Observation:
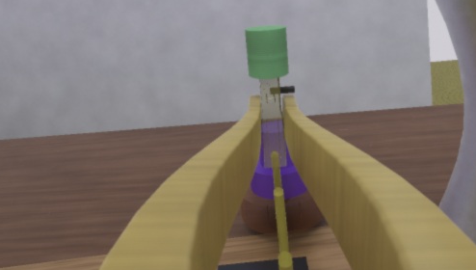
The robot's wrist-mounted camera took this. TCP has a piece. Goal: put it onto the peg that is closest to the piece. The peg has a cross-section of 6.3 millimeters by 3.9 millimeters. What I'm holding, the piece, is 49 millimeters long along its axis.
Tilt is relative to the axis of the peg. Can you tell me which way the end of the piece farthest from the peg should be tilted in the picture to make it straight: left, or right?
Left
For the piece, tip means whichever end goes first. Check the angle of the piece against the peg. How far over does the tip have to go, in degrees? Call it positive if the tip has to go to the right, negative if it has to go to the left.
+2°
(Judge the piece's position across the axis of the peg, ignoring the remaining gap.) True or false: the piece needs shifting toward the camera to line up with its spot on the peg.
False
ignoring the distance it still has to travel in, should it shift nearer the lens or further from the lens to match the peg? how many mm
further from the lens, 7.4 mm
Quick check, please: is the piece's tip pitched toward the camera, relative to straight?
No
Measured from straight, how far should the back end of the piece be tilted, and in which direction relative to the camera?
5°, away from the camera
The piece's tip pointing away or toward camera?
away
